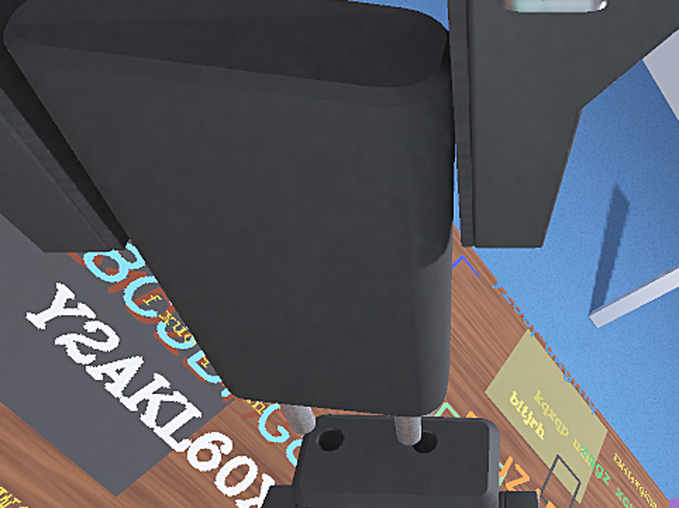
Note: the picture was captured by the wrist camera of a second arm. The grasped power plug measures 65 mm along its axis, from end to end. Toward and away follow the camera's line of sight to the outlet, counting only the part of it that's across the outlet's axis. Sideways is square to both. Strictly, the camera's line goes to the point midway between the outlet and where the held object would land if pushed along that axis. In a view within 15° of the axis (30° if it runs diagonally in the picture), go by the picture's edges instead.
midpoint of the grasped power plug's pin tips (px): (356, 430)
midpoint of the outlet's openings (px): (377, 440)
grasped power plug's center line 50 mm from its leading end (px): (289, 197)
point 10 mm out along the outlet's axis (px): (367, 416)
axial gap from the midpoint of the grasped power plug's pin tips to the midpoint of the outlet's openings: 11.6 mm
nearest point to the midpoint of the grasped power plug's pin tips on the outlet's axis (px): (365, 411)
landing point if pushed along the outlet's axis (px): (369, 458)

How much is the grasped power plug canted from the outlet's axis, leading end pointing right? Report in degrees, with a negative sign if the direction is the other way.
-3.7

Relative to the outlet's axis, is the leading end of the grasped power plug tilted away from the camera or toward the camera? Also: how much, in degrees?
away, 2.2°

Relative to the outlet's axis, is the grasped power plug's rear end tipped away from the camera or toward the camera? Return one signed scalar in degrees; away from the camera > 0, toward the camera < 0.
-2.2

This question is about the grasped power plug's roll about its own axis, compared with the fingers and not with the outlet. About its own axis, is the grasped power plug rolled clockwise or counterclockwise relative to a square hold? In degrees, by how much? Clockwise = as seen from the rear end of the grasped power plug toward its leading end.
clockwise, 5.6°

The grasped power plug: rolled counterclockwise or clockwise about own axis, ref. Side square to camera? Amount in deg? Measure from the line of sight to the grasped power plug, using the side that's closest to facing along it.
clockwise, 25.4°

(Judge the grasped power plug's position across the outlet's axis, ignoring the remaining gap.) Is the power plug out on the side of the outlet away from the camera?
No

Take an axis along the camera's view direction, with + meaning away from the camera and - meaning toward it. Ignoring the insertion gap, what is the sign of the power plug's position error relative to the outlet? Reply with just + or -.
-

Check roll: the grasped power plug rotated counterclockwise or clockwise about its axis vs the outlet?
clockwise

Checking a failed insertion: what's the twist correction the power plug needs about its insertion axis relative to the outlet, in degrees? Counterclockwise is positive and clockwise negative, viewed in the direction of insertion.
2.9°
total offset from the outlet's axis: 4.1 mm
